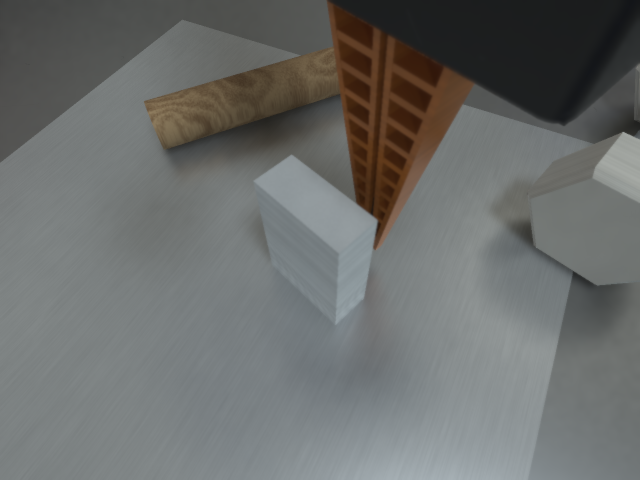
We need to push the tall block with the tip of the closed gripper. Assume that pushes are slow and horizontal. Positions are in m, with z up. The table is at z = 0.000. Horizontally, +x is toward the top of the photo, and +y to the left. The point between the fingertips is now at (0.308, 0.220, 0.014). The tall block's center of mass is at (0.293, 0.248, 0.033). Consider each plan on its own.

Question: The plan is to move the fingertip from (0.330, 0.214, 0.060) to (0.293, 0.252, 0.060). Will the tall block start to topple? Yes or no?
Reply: Yes

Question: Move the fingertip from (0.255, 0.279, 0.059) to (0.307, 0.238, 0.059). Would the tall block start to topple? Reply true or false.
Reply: true

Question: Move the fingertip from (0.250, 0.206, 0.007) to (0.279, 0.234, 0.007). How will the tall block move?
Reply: It slides along with almost no turn.

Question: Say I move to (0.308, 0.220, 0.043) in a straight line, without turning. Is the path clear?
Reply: Yes

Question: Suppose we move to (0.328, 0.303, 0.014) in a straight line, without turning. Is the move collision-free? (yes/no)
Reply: no

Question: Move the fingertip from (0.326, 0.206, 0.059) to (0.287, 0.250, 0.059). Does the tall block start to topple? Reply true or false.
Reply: true

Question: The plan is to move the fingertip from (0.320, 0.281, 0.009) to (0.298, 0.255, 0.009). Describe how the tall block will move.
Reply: It slides along with almost no turn.

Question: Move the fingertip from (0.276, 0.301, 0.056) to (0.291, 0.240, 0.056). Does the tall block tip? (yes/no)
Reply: yes
